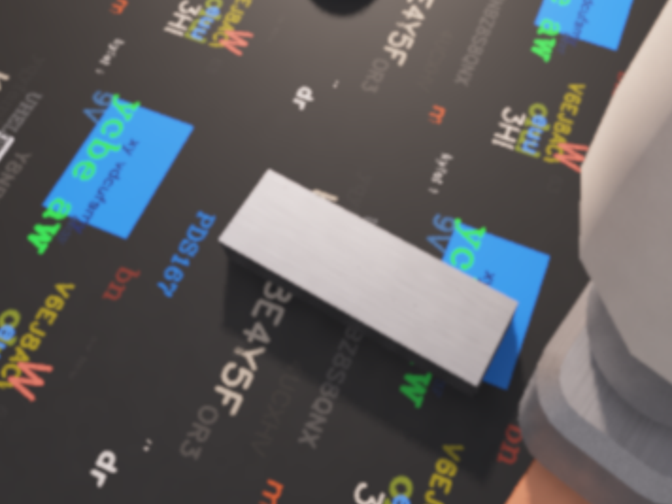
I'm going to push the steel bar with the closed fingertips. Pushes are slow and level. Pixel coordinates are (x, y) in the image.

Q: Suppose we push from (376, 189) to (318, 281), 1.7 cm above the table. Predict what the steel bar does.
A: It slides, and turns counterclockwise by about 35° (seen from above).

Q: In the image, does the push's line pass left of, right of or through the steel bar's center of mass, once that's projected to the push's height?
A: Left of it

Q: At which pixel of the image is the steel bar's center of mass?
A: (367, 279)

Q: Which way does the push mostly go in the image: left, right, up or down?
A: down
